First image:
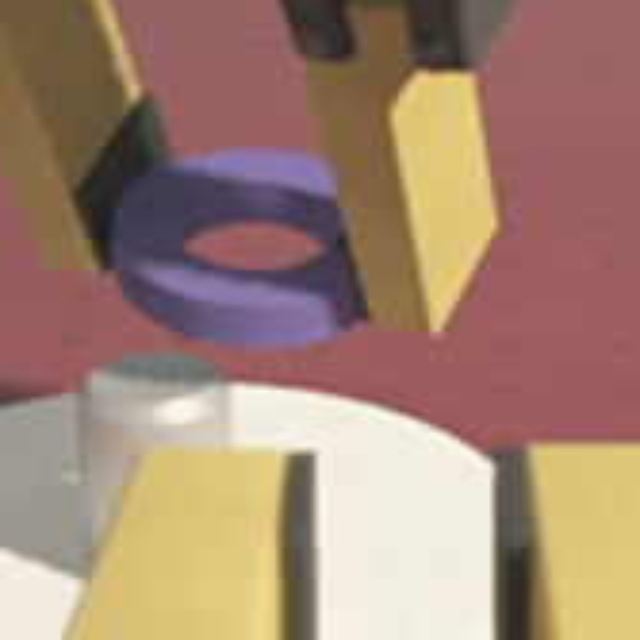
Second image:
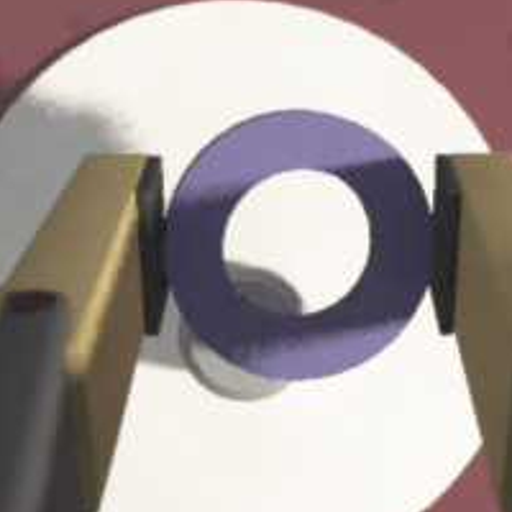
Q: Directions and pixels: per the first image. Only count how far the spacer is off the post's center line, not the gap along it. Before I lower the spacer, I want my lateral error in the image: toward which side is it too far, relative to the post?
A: The right.
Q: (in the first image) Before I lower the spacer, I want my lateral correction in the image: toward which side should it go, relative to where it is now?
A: The left.
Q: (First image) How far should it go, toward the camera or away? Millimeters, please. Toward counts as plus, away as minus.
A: +8.4 mm
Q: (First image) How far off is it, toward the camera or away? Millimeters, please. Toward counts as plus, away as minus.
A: -8.4 mm
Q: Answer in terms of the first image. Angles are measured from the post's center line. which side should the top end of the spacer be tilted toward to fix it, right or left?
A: left
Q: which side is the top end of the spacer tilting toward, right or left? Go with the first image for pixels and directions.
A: right
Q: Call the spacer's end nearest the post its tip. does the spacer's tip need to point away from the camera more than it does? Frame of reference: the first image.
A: no
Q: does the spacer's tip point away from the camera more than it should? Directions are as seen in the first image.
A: yes
